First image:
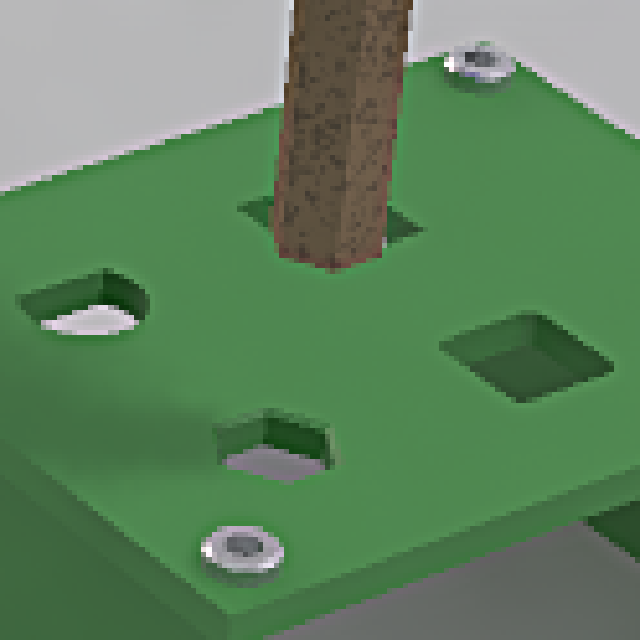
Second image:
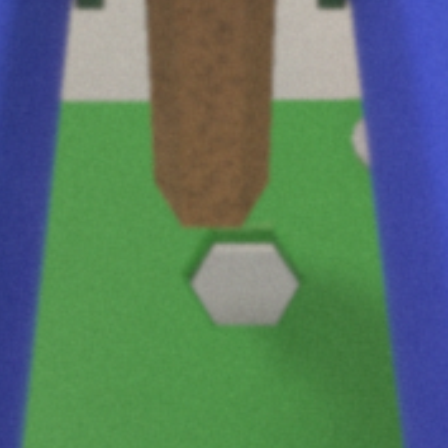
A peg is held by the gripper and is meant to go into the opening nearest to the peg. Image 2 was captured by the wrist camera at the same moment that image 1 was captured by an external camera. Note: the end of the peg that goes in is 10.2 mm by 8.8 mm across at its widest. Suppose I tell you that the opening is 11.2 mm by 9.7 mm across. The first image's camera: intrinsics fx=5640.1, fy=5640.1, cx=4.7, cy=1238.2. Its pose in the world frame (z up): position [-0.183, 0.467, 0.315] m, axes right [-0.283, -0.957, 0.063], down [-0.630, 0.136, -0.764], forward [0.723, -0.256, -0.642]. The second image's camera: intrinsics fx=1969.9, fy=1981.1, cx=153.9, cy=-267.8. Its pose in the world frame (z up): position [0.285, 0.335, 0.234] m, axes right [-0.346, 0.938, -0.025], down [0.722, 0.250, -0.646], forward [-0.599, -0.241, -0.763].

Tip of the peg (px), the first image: x=325, y=241
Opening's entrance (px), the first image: x=276, y=444
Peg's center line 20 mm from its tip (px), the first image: x=349, y=28
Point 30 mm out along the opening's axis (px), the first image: x=310, y=135
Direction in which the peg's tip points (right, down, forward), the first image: [-0.06, 0.76, 0.64]
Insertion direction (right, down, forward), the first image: [-0.06, 0.76, 0.64]
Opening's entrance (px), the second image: x=244, y=274
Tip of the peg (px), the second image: x=211, y=181
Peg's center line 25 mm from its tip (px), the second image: x=210, y=31
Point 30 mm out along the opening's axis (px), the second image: x=248, y=117
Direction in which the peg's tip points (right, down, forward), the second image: [0.02, 0.65, 0.76]
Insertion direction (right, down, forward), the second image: [0.02, 0.65, 0.76]
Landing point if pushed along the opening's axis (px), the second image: x=212, y=276
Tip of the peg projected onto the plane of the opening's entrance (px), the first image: x=303, y=433
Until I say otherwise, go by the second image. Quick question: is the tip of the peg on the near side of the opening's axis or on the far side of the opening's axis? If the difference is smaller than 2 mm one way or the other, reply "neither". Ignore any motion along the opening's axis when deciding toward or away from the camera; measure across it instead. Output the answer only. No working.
neither
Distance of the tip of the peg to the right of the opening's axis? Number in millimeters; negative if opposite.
-3
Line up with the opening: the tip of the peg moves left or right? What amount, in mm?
Right, 3 mm
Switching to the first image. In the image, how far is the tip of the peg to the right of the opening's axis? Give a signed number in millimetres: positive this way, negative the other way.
2
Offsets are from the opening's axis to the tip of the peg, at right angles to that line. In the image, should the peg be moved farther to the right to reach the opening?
No
